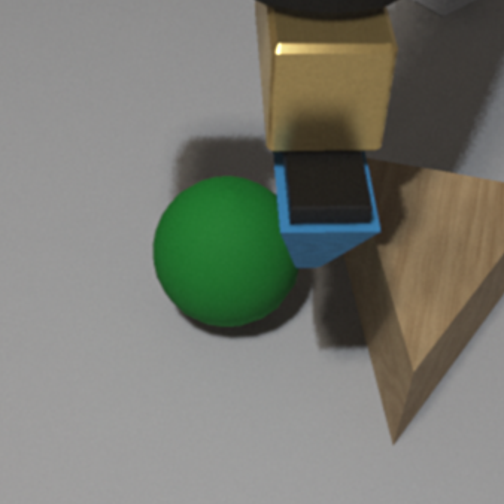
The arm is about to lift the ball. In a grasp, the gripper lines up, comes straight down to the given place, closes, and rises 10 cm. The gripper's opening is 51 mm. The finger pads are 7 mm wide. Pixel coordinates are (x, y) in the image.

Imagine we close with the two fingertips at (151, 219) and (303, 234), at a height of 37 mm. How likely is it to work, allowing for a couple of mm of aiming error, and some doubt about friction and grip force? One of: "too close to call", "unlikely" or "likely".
too close to call
